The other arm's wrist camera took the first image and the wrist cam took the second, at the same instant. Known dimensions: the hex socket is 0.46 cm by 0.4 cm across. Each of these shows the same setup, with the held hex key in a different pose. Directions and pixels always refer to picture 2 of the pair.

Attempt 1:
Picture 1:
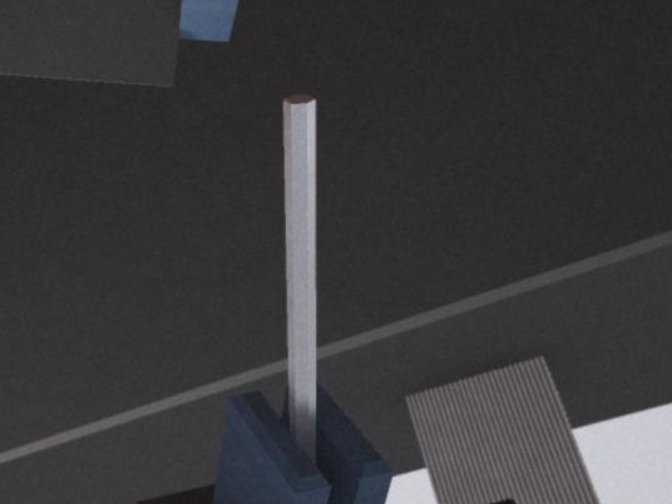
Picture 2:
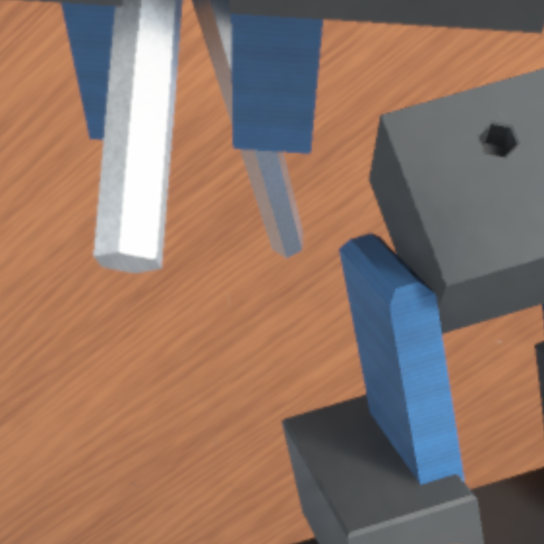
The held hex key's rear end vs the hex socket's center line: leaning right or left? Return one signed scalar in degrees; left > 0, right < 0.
5

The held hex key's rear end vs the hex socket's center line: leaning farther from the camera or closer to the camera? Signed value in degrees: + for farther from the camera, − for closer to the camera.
-8

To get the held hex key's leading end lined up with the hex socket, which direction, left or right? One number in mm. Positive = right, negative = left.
21

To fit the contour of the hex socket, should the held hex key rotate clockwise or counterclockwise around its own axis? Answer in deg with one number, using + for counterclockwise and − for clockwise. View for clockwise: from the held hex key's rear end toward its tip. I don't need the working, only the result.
22
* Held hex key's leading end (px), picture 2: (288, 242)

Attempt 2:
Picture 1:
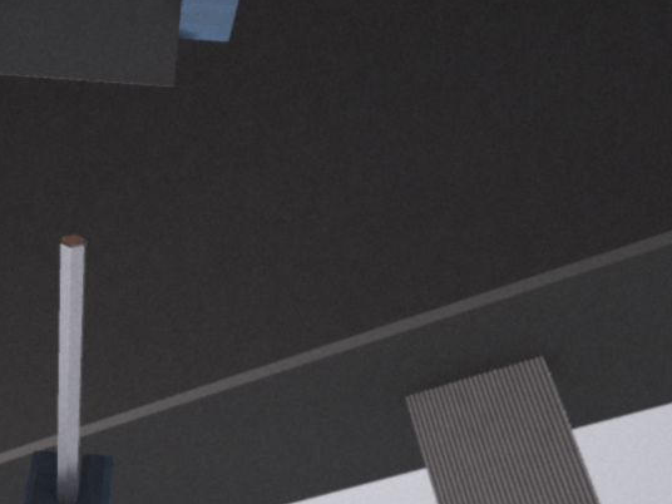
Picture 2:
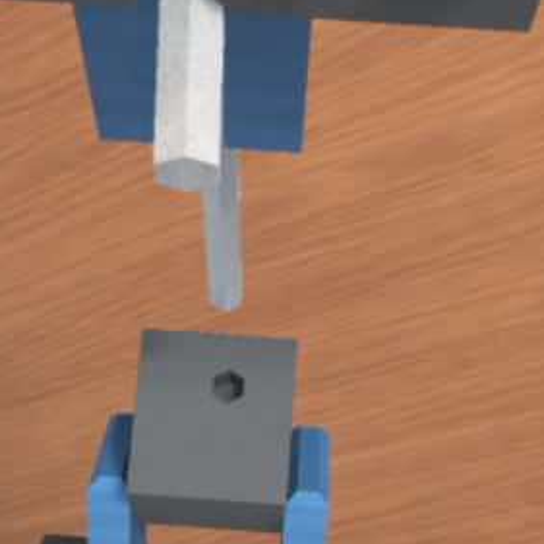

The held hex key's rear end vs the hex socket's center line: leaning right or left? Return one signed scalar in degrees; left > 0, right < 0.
0

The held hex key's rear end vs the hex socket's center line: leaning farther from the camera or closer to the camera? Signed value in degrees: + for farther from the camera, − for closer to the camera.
0

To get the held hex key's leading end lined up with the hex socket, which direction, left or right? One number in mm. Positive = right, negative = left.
0

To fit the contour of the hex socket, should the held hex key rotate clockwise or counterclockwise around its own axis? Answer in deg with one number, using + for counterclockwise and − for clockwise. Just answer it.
-3
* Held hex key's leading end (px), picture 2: (225, 297)

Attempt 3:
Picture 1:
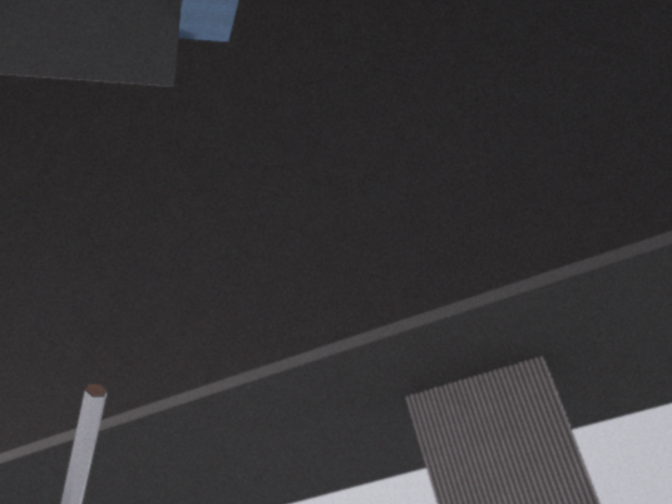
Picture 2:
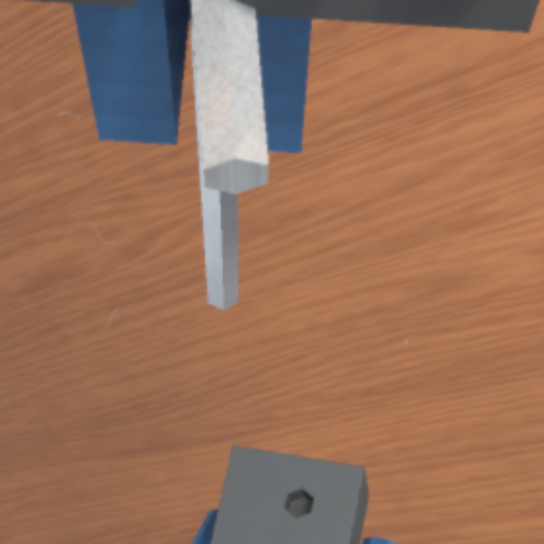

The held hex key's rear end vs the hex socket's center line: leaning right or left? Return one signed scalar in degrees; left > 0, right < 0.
-7

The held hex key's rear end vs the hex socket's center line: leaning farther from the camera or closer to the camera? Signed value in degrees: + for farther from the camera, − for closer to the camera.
-3

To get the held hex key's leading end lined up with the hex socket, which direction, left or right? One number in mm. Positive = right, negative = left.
1

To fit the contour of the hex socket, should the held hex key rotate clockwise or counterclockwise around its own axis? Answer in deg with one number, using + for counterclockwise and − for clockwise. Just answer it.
-16
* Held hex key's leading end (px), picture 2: (222, 295)

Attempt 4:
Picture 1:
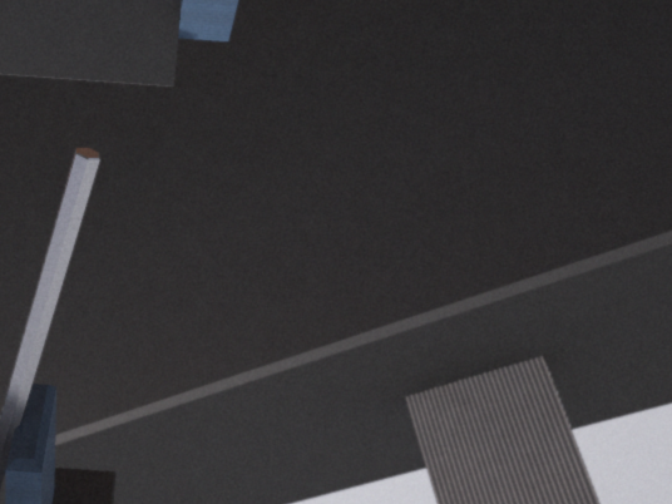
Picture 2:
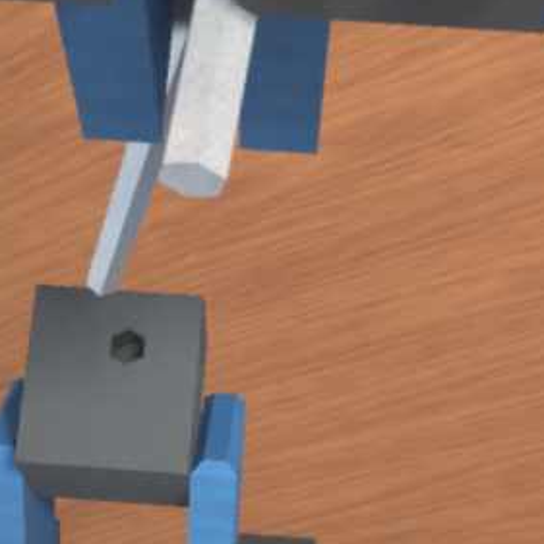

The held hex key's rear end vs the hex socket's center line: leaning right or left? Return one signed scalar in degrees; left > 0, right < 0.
-12

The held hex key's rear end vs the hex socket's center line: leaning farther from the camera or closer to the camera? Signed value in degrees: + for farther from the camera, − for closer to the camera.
-4

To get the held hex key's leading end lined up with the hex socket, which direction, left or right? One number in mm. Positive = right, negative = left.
1

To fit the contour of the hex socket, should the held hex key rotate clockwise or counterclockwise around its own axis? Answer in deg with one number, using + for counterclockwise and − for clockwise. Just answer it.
5
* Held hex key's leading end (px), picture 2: (102, 281)
